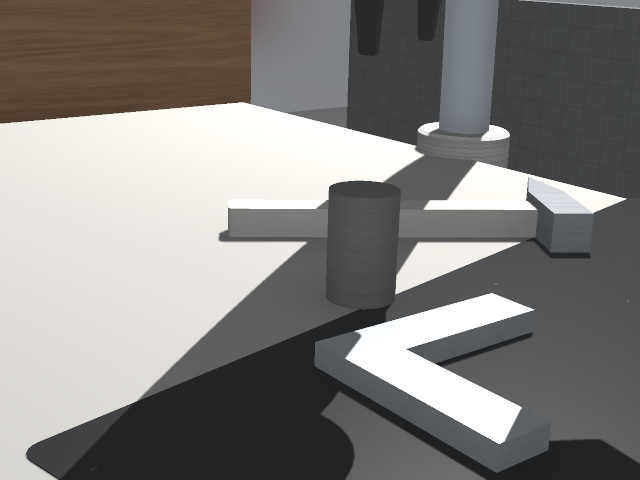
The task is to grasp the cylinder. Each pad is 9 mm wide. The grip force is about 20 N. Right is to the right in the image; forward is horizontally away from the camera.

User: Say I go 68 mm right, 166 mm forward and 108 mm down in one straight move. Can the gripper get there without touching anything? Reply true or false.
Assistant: true
